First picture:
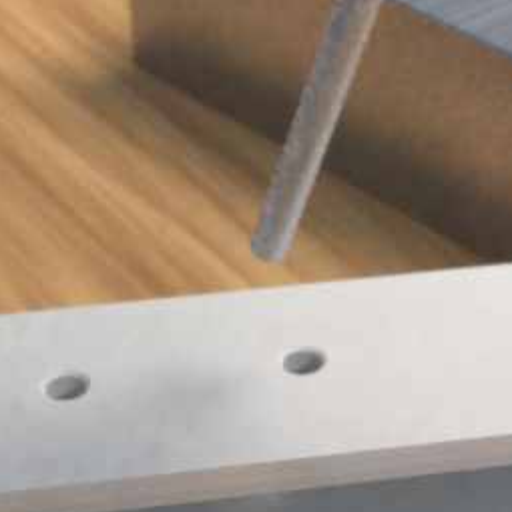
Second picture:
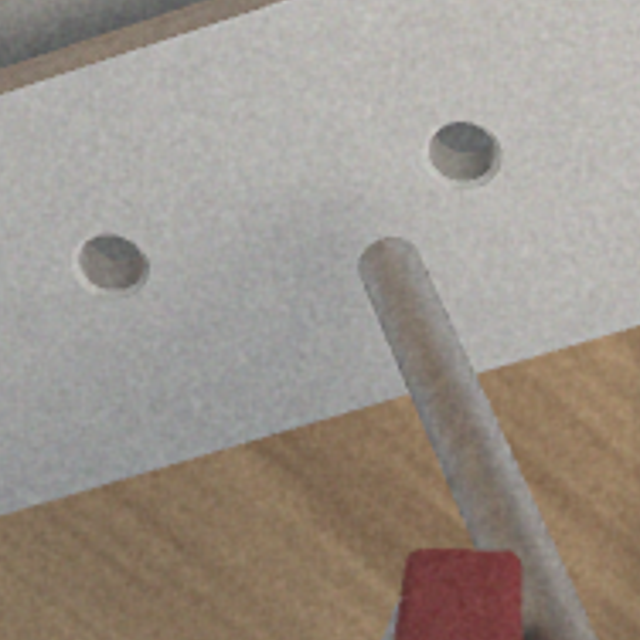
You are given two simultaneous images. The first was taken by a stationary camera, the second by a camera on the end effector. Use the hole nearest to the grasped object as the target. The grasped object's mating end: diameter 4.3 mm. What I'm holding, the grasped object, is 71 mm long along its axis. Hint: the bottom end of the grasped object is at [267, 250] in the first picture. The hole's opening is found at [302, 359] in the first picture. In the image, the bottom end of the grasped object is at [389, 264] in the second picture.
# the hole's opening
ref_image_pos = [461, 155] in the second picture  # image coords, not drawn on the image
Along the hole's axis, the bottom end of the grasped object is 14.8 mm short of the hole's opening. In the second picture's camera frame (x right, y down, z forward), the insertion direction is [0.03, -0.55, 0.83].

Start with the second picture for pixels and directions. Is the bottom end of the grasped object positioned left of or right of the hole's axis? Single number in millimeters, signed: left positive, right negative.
3.8
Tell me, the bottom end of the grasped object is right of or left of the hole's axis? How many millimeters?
left, 3.8 mm
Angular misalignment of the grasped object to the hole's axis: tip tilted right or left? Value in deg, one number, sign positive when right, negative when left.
-17.8
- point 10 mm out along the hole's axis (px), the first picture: [301, 289]
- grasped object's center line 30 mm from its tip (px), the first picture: [349, 26]
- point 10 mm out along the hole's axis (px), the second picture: [452, 228]
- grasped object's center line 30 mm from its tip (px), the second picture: [506, 529]
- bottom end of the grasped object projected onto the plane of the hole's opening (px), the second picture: [407, 153]
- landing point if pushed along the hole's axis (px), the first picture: [270, 355]
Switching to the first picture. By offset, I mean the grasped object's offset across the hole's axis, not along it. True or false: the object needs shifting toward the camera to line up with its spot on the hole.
True
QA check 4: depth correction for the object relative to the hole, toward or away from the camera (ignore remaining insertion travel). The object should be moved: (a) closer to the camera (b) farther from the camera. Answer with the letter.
a
